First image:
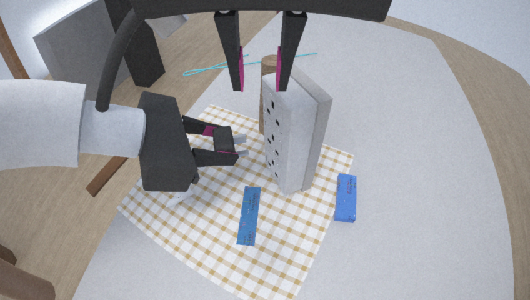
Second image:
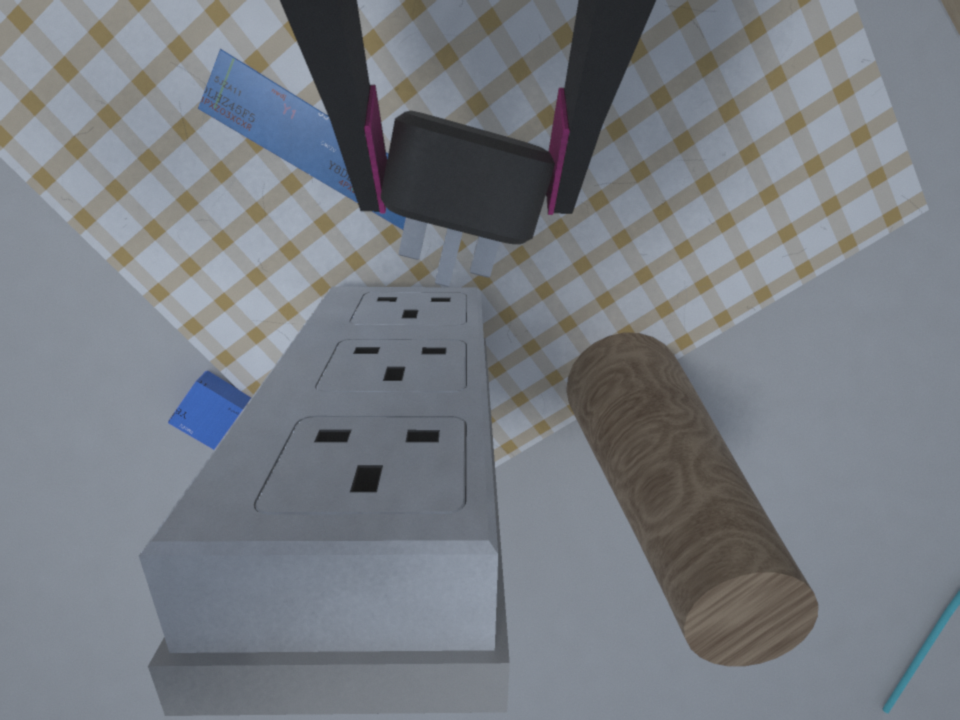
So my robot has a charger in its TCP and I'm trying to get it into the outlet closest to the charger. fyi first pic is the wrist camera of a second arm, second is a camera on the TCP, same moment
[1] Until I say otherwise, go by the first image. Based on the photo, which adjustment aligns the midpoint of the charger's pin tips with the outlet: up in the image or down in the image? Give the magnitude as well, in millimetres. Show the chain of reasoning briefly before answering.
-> Leading end at (246, 140), outlet at (272, 141)
Gap along the axis ≈ 29.2 mm
Pushed straight in, it lands at (267, 133)
Its miss has a component of 9.8 px up in the image
Scale that way ≈ 0.79 px/mm
Offset = 9.8 / 0.79 = 12.4 mm
=> 12.4 mm down
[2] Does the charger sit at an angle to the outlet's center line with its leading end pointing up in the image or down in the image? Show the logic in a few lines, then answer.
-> Leading end at (246, 140)
30 mm back along its center line: (223, 145)
If it were straight, that would be at (224, 149)
The difference has a component of 4.4 px up in the image
At about 0.81 px/mm, that's 4.4 / 0.81 = 5.4 mm
Its rear end leans asin(5.4 / 30) = 10° that way, so its leading end points down in the image
=> Down
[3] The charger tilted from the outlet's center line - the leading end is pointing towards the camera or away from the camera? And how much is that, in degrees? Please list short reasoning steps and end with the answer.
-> If it were straight, the charger would be seen about 79° from end-on
It's seen about 88° from end-on
Its rear end leans 88 - 79 = 9° away from the camera, so its leading end points towards the camera
=> 9 degrees towards
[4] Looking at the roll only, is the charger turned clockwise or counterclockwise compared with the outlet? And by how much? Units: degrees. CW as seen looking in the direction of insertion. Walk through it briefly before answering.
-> Across its leading end, its midline runs from (245, 132) to (248, 149)
Matched to the outlet, that would run from (245, 132) to (248, 149)
So it's rolled about 0°
=> 0 degrees
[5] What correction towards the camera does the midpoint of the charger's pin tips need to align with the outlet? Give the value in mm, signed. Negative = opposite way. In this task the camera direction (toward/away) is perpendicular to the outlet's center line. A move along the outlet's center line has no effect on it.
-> 8.4
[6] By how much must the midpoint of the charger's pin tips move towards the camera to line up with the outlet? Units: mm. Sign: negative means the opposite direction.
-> 8.4
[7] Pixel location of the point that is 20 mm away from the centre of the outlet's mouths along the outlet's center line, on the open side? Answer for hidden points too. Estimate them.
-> (258, 147)
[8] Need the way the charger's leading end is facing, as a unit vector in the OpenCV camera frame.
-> [0.98, -0.18, 0.11]
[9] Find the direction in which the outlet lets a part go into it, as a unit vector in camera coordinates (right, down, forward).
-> [0.90, -0.35, 0.26]
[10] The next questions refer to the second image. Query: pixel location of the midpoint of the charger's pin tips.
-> (443, 274)
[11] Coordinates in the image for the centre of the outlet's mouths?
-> (397, 363)
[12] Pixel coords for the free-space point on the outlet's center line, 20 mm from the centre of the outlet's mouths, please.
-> (394, 302)
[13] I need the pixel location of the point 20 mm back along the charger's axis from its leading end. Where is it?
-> (459, 205)
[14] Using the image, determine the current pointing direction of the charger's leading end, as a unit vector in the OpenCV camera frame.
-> [-0.25, 0.88, 0.40]
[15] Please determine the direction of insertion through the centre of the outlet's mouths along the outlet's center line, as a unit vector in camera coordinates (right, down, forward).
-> [-0.01, 0.91, 0.42]
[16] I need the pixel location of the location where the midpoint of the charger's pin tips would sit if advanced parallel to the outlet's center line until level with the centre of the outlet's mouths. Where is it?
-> (444, 365)
